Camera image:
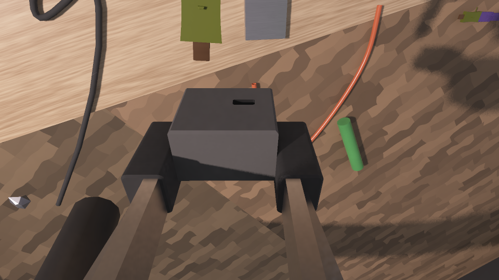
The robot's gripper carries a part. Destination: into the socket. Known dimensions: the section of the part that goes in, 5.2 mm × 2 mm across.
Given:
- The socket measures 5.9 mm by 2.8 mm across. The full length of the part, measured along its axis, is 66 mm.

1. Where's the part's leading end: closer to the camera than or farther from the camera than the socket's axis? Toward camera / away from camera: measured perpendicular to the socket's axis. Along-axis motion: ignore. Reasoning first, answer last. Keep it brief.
Tip at x=201, y=59, socket at x=243, y=102
Gap along the axis ≈ 3.5 mm
Pushed straight in, it lands at x=202, y=70
Its miss has a component of 33.6 px farther from the camera
Scale that way ≈ 1.5 px/mm
Offset = 33.6 / 1.5 = 22.4 mm
Answer: Farther

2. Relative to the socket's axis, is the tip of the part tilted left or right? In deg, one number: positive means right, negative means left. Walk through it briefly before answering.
Tip at x=201, y=59
10 mm back along its center line: x=201, y=27
If it were straight, that would be at x=197, y=27
The difference has a component of 3.4 px right
At about 3.38 px/mm, that's 3.4 / 3.38 = 1.0 mm
Its tail end leans asin(1.0 / 10) = 6° that way, so its tip points left
Answer: -6

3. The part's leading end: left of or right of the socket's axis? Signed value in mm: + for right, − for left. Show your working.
Tip at x=201, y=59, socket at x=243, y=102
Gap along the axis ≈ 3.5 mm
Pushed straight in, it lands at x=202, y=70
Its miss has a component of 38.3 px left
Scale that way ≈ 3.36 px/mm
Offset = 38.3 / 3.36 = 11.4 mm
Answer: -11.4

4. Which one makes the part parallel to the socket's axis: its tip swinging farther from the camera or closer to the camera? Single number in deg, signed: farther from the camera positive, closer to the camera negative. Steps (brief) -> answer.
Tip at x=201, y=59
10 mm back along its center line: x=201, y=27
If it were straight, that would be at x=197, y=27
The difference has a component of 0.3 px farther from the camera
At about 0.94 px/mm, that's 0.3 / 0.94 = 0.3 mm
Its tail end leans asin(0.3 / 10) = 2° that way, so its tip points closer to the camera
Answer: 2

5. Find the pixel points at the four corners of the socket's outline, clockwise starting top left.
x=232, y=99, x=254, y=99, x=254, y=104, x=232, y=104

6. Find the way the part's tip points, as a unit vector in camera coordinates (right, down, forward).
[-0.10, 0.81, 0.58]
